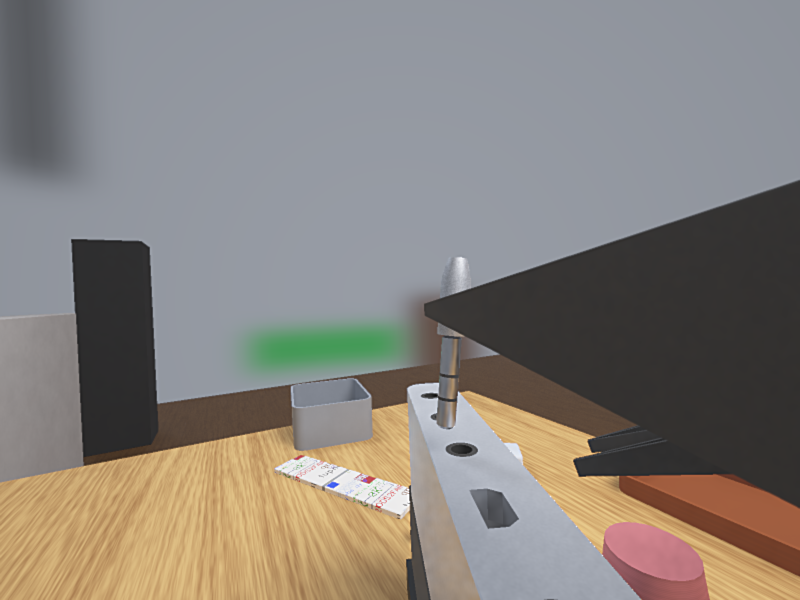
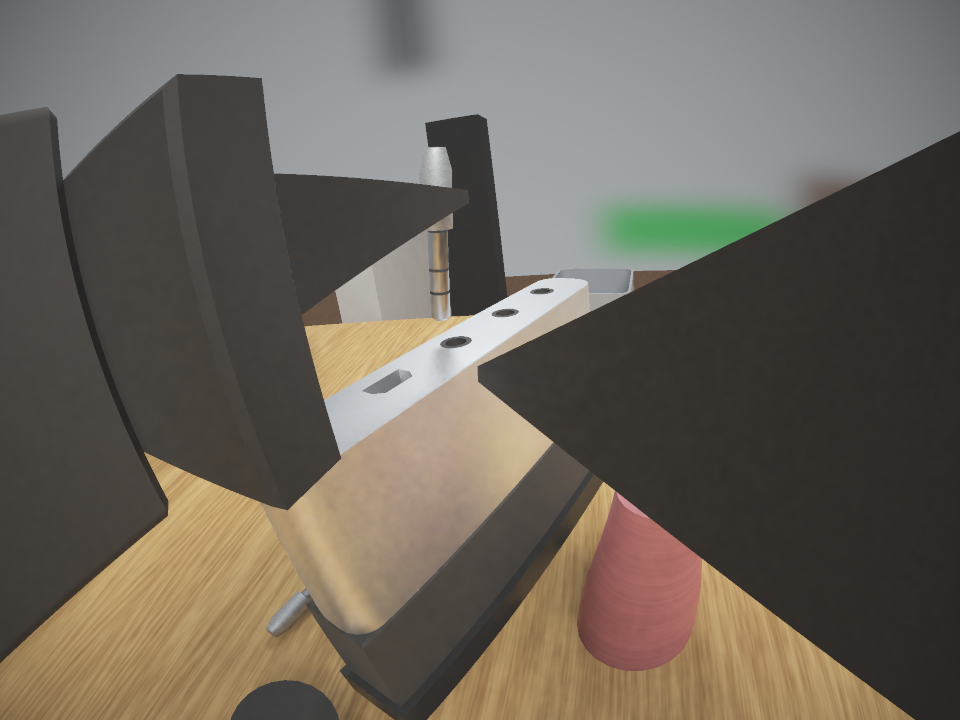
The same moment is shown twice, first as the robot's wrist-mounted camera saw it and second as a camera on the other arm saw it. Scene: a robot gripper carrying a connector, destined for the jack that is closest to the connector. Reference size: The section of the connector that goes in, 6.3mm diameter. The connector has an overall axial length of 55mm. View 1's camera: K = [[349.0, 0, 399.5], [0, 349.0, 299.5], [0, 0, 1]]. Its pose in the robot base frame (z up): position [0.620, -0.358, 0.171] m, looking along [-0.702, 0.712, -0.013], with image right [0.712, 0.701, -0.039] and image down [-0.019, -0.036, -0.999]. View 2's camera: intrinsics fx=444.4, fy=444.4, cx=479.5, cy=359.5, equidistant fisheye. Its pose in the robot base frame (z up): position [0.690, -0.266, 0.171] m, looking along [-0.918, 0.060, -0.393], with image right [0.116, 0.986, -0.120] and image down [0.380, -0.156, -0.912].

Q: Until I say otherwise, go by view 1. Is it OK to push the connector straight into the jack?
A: Not yet. Tilt the connector's top 6 degrees to the left and 3 degrees nearer to the camera, pivoting on its lower end. Shift the connector 4.9 mm to the right and 0.9 mm further from the camera. Then push it straight in.
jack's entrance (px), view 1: (461, 449)
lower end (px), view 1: (445, 426)
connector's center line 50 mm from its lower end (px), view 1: (456, 274)
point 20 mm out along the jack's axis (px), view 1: (459, 388)
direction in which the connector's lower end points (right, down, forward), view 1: [-0.07, 1.00, -0.02]
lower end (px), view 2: (441, 318)
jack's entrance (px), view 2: (455, 342)
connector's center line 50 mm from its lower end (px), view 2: (435, 164)
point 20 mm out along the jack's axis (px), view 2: (447, 283)
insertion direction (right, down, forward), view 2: [0.12, 0.91, 0.39]
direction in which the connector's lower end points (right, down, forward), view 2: [0.01, 0.90, 0.44]
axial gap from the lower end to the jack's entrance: 7.7 mm
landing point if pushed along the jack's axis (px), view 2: (444, 340)
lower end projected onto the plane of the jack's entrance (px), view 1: (446, 450)
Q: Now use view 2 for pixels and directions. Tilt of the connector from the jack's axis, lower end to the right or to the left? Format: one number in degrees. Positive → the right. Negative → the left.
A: -6
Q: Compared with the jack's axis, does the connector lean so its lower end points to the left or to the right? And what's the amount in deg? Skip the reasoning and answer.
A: left, 6 degrees
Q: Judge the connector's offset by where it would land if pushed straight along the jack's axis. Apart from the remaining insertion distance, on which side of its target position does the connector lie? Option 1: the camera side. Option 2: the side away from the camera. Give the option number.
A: 2
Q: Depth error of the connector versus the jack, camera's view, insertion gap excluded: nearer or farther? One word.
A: farther
